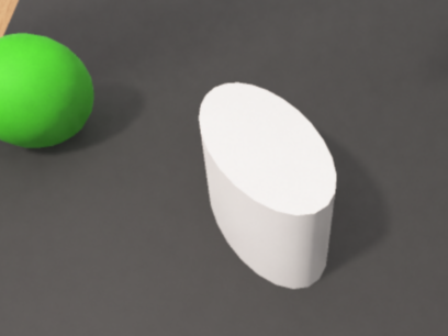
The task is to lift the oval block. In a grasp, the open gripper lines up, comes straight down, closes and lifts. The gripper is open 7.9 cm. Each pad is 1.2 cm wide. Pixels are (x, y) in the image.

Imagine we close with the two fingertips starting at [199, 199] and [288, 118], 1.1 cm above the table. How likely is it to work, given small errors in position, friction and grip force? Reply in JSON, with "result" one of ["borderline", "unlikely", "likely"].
{"result": "borderline"}
